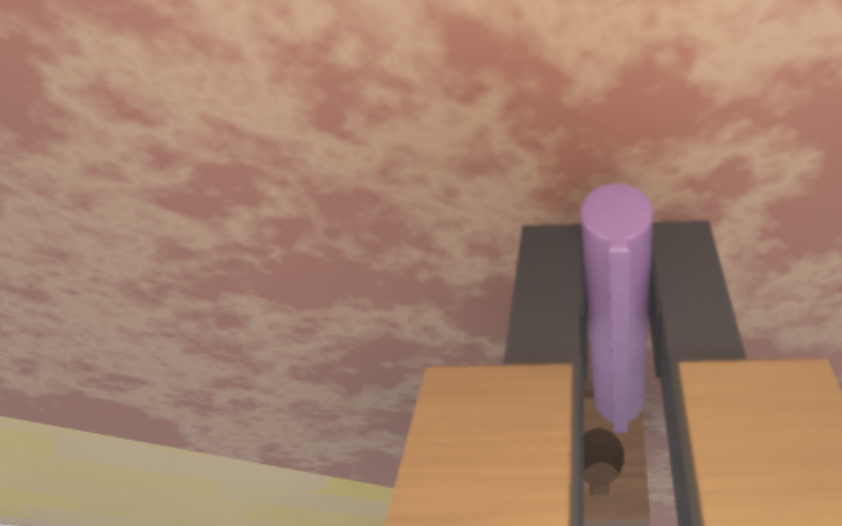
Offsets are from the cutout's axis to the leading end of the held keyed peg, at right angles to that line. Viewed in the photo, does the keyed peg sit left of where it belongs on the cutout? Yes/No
No

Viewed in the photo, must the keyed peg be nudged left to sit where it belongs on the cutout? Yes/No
Yes

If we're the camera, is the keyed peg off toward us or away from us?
away from us

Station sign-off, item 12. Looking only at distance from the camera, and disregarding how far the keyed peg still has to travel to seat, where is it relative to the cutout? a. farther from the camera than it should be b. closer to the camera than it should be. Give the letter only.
a

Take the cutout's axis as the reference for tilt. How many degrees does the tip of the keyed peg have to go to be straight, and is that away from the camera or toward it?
3°, away from the camera
